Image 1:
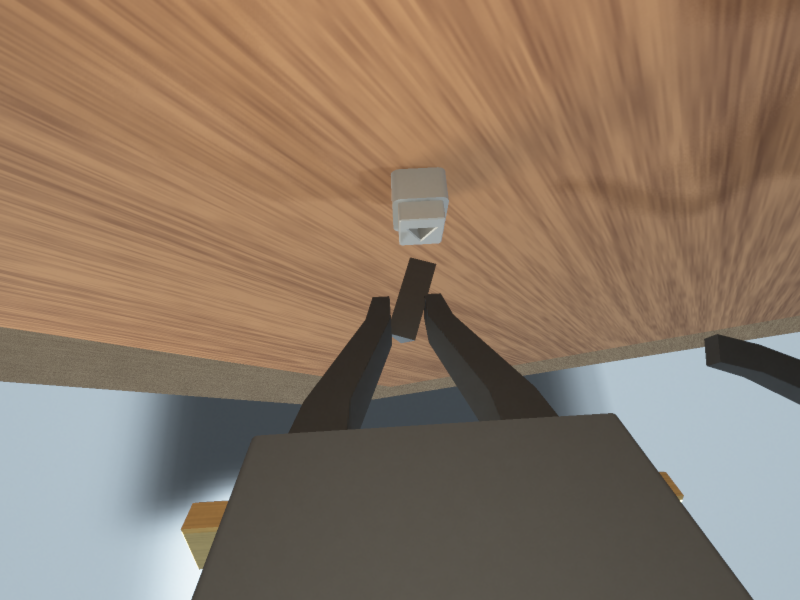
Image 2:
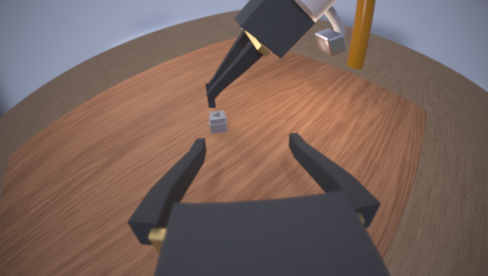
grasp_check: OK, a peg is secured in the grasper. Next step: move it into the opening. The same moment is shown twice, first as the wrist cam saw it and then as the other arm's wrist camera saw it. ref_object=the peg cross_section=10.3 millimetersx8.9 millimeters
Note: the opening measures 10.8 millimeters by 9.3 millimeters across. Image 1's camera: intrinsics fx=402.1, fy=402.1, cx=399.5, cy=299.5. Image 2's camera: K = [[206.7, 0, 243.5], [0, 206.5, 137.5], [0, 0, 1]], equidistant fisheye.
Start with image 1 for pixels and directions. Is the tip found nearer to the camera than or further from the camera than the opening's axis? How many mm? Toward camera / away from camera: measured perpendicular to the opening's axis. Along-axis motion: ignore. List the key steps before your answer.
Image 1: tip at (422, 264), opening at (421, 232)
Image 2: tip at (213, 107), opening at (217, 114)
Let g be the gap along the axis, d the offset away from image 1's camera, and s the offset to the right in image 1
s ≈ -0.5 mm
In image 1 it looks 11.8 mm out along the axis: 0.87 g + 0.5 d = 11.8
In image 2 it looks -3.0 mm across the axis (right is positive): -1.0 d + 0.05 s = -3.0
Solving: g = 11.9 mm, d = 3.0 mm
Final answer: 3.0 mm further
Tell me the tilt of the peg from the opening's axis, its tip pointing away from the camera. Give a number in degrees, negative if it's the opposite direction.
+2
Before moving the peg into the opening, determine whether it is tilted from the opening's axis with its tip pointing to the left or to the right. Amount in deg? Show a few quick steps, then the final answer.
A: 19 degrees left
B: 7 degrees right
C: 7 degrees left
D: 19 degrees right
Tip at (422, 264)
30 mm back along its center line: (401, 337)
If it were straight, that would be at (429, 340)
The difference has a component of 27.7 px to the left
At about 2.81 px/mm, that's 27.7 / 2.81 = 9.9 mm
Its rear end leans asin(9.9 / 30) = 19° that way, so its tip points to the right
Final answer: D
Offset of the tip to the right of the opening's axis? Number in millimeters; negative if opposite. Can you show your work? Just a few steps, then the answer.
Tip at (422, 264), opening at (421, 232)
Gap along the axis ≈ 11.9 mm
Pushed straight in, it lands at (420, 236)
Its miss has a component of 1.4 px to the left
Scale that way ≈ 2.57 px/mm
Offset = 1.4 / 2.57 = 0.5 mm
Final answer: -0.5
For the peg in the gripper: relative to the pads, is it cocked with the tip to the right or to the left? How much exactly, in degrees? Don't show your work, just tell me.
19 degrees right
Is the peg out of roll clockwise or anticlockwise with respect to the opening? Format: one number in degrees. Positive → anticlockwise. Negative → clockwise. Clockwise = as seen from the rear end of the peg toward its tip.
0
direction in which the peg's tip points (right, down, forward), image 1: [0.27, -0.90, 0.34]
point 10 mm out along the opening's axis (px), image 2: (216, 108)
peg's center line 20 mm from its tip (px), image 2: (211, 91)
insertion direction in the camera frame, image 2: [0.05, 0.73, 0.68]
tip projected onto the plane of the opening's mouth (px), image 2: (214, 114)
